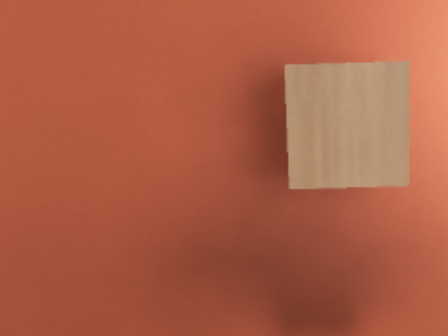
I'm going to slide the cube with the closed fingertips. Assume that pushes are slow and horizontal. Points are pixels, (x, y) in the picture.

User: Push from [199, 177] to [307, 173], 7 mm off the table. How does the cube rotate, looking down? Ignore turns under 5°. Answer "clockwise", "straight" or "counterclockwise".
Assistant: counterclockwise
